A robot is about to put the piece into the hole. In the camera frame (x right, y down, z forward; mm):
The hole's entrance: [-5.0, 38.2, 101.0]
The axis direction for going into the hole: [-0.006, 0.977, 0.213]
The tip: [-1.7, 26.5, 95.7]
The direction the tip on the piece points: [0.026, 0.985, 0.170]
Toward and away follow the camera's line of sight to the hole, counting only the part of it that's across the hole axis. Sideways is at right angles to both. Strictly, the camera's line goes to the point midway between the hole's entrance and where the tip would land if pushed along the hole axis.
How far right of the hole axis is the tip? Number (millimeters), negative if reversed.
+3

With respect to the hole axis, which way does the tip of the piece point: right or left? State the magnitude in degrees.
Right, 2°

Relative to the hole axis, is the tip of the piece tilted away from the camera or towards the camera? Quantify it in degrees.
Towards, 3°

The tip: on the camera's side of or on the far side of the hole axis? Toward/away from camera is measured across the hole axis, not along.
Camera's side
